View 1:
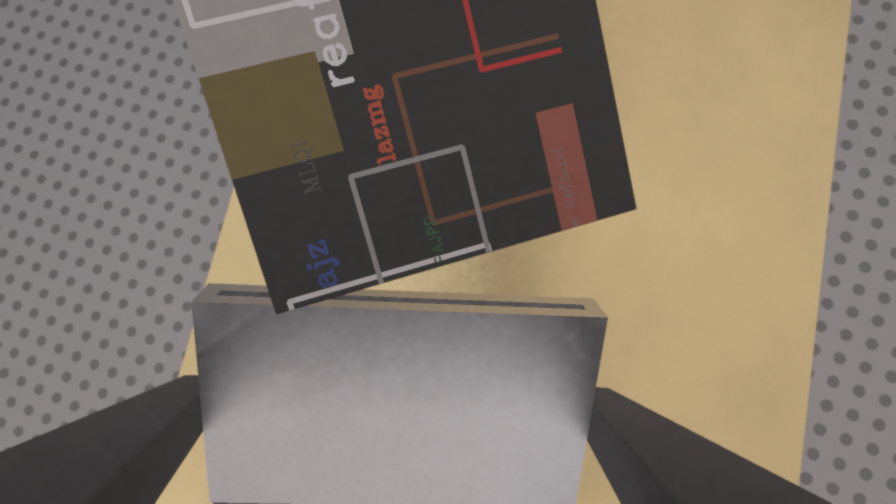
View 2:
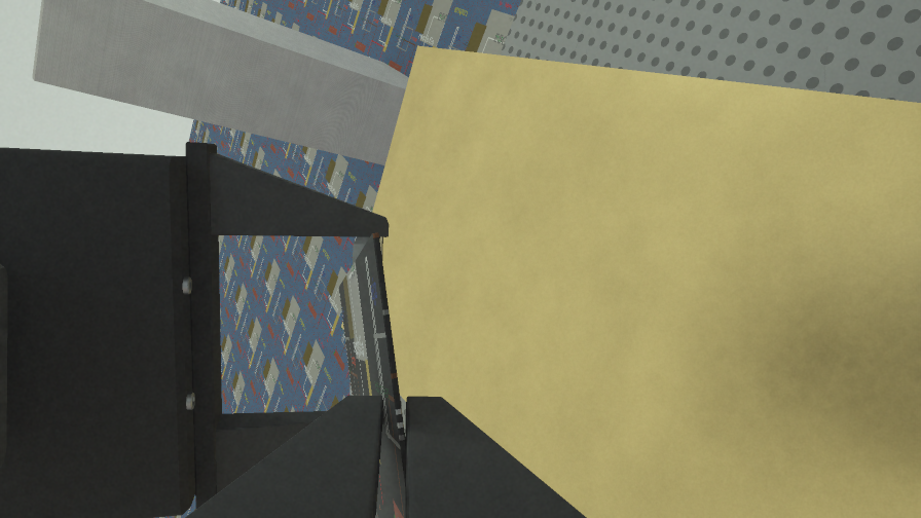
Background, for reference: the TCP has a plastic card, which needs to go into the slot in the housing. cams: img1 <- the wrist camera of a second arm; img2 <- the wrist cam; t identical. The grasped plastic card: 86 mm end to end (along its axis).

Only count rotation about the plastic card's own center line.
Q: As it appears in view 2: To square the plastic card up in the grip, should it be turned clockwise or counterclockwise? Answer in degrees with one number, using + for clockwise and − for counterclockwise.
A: +9.6
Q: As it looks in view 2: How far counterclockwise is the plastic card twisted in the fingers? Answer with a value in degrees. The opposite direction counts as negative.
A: +9.6
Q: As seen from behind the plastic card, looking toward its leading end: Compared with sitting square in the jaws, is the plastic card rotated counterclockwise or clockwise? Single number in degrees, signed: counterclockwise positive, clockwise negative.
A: +9.6
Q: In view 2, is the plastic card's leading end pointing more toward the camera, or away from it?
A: away
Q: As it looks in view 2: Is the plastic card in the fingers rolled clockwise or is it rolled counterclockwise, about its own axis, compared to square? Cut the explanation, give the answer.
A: counterclockwise
